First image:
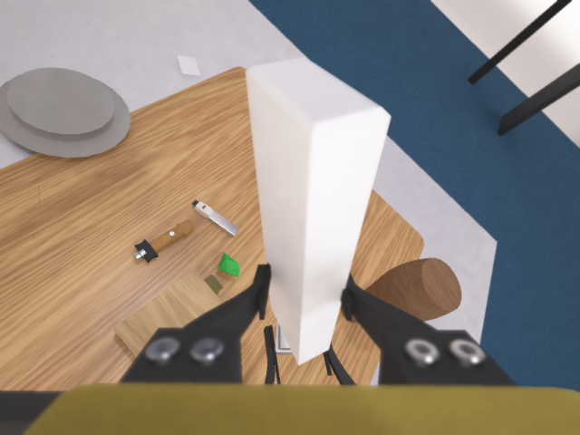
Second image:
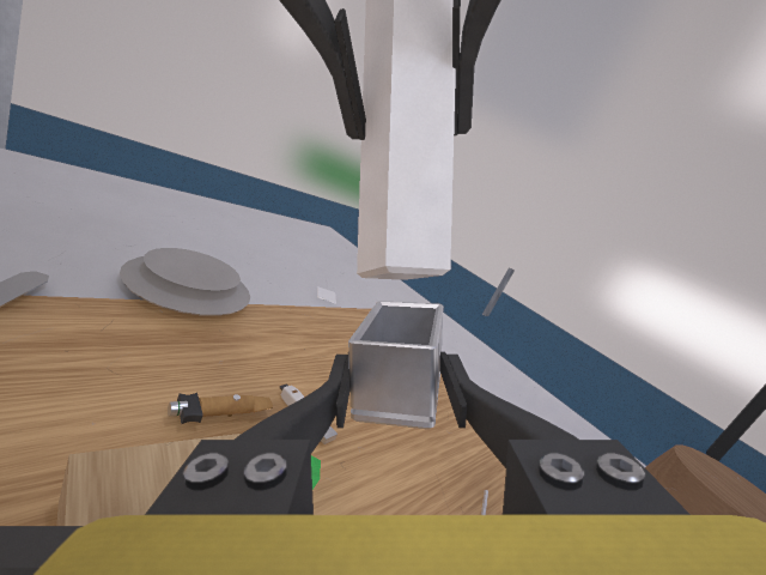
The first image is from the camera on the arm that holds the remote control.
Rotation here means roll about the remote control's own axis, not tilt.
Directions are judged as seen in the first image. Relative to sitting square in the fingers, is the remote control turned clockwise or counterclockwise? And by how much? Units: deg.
Counterclockwise, 27°
